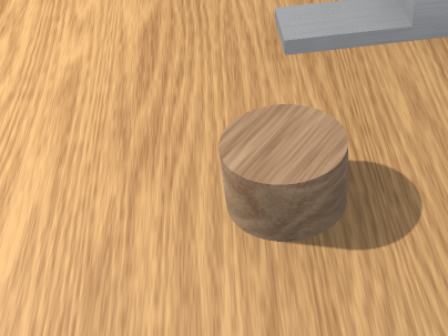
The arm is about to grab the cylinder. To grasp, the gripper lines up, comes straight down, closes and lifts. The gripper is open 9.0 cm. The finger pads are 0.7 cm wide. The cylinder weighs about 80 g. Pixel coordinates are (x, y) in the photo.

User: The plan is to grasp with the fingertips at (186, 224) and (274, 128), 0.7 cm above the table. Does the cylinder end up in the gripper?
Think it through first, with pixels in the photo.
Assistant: Way in: clear.
The fingers overlap it by 3.1 cm from their tips.
They only catch its edge, so the first finger pushes it aside.
Answer: No
